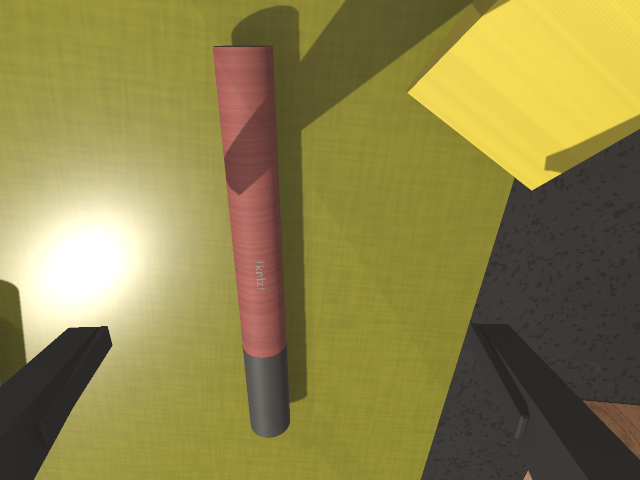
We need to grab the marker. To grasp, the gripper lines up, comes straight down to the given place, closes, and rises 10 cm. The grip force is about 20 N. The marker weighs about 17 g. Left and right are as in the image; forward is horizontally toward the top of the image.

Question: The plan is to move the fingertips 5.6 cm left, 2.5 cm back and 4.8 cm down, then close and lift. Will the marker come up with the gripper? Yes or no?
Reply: No

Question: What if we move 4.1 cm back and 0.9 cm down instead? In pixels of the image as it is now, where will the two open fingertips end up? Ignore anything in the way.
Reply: [153, 429] and [437, 425]

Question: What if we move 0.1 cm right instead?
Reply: [113, 335] and [471, 332]
